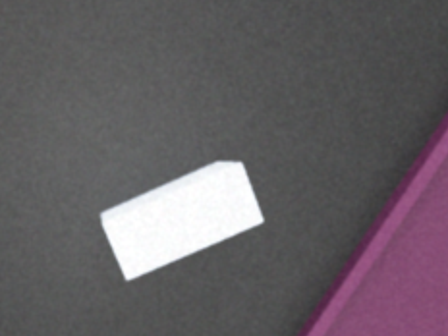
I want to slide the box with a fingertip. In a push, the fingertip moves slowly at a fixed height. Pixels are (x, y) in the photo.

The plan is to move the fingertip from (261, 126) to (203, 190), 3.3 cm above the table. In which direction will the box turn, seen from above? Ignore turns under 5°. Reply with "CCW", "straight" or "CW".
straight
